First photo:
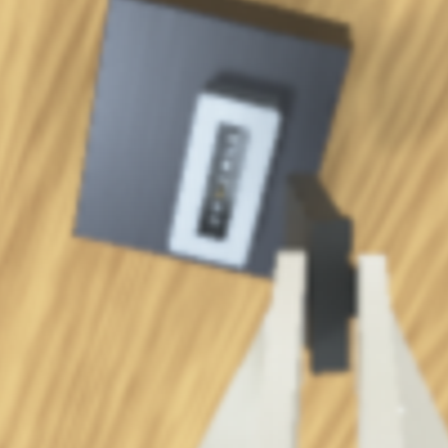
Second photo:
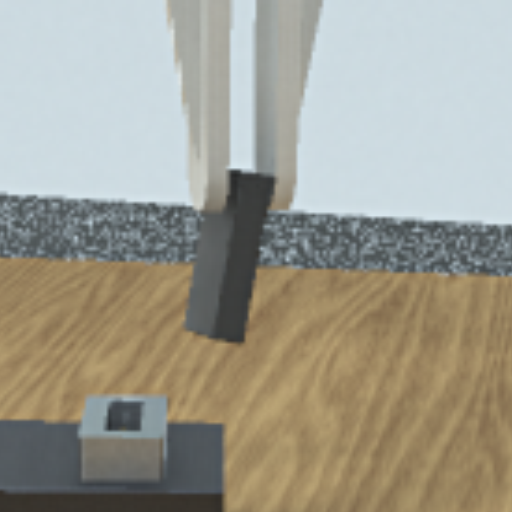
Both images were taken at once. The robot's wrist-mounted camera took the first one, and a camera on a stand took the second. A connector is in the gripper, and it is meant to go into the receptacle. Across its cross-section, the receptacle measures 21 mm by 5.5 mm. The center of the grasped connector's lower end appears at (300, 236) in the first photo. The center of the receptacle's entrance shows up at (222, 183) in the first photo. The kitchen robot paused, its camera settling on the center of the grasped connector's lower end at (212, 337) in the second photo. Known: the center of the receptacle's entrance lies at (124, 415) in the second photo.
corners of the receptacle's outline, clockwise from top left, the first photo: (218, 120), (252, 128), (226, 243), (194, 235)
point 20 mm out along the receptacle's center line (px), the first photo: (209, 238)
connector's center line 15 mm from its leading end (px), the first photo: (317, 271)
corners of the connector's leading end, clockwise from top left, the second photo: (182, 329), (212, 334), (244, 345), (212, 339)
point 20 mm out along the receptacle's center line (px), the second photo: (124, 288)
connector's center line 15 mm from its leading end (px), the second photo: (229, 240)
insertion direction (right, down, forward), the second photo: [-0.01, 0.95, 0.31]
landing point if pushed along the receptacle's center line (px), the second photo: (211, 416)
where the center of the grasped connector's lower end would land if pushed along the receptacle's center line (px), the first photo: (303, 202)

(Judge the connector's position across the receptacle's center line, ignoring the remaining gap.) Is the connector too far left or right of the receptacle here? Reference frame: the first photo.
right

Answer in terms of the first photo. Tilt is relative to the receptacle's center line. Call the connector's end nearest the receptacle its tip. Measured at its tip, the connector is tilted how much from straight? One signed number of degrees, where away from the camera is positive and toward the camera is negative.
+9°

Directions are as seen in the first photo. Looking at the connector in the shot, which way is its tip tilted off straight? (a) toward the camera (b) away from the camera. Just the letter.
b

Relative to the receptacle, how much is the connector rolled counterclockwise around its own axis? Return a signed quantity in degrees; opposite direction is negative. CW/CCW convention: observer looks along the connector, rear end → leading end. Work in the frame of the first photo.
13

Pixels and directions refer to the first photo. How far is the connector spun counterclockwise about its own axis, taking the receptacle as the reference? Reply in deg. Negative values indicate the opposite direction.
13

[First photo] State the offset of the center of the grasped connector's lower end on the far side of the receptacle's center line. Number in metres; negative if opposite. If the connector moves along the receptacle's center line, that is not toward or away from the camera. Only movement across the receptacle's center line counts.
0.001

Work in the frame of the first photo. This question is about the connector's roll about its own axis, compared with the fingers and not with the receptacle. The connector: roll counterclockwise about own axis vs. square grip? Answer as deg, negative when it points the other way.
1

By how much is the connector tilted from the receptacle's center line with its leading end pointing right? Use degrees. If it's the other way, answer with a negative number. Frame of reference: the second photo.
-10

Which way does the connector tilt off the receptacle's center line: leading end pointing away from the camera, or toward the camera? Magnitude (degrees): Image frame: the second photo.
9° toward

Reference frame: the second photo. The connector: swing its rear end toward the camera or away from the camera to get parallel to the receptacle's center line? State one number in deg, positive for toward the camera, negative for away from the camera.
9
